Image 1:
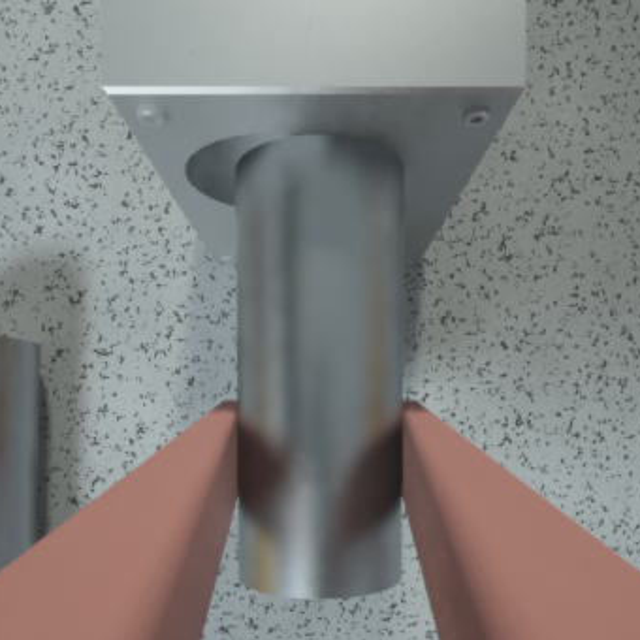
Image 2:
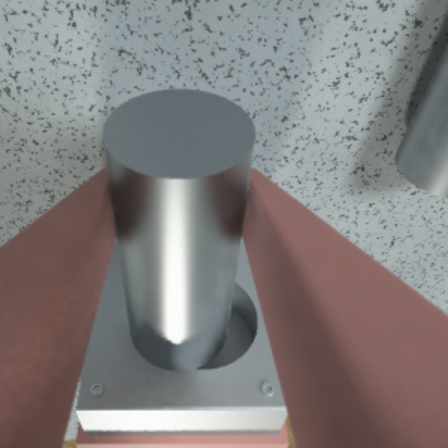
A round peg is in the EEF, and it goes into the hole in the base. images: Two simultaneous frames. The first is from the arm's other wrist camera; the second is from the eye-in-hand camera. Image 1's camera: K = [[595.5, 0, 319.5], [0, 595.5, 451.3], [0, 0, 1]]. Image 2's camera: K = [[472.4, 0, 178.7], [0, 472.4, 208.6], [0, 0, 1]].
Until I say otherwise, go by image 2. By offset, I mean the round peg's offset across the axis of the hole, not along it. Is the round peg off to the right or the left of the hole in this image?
The left

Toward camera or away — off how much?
3.4 mm toward the camera.
